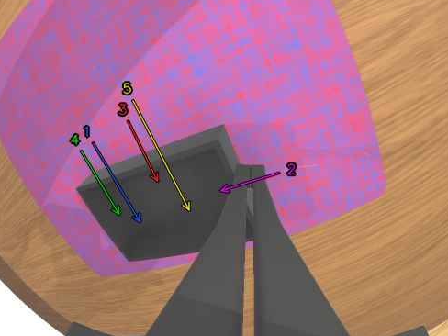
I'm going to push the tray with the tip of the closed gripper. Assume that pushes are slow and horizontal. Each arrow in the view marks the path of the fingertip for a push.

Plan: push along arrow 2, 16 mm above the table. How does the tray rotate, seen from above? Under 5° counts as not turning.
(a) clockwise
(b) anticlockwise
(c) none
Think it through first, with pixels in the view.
The push goes from (279, 172) to (221, 190).
In the view, it goes mostly left.
The center of mass is at (168, 201). Projected to the push's height, it's at (166, 205).
The push's line passes through the center of mass.
Pushing left, through the center of mass, slides it with almost no turn.
Answer: c
